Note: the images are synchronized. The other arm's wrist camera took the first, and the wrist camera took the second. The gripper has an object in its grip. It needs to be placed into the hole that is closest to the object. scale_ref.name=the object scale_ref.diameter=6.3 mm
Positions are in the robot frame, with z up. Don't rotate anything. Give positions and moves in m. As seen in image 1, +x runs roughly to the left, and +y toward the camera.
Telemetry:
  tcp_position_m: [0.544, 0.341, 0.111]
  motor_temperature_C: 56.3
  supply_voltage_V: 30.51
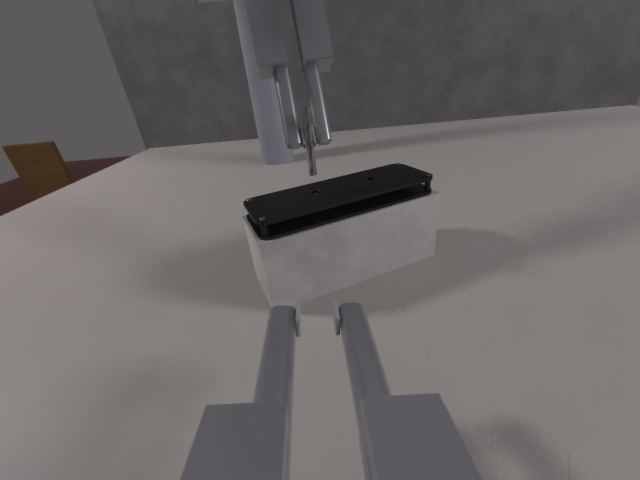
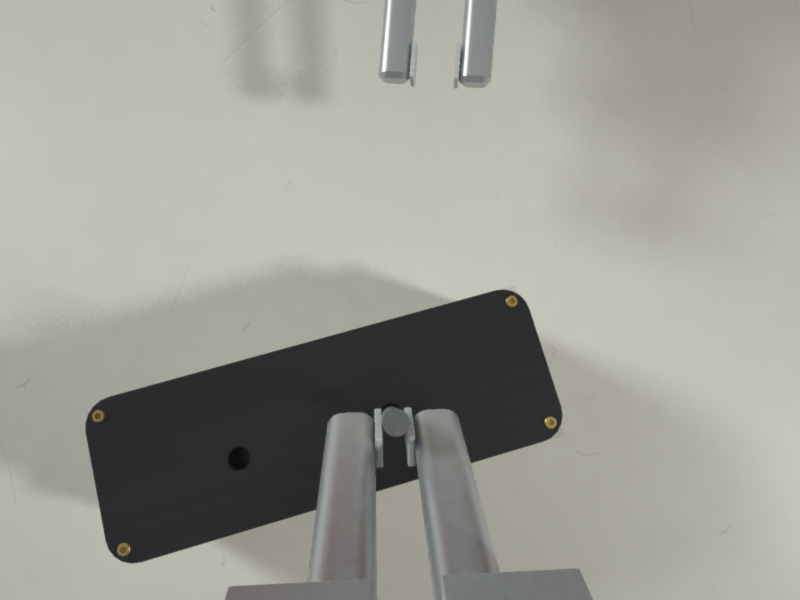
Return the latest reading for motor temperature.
56.3 C
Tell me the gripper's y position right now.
0.341
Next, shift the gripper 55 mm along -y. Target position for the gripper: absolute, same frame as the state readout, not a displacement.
[0.544, 0.286, 0.111]
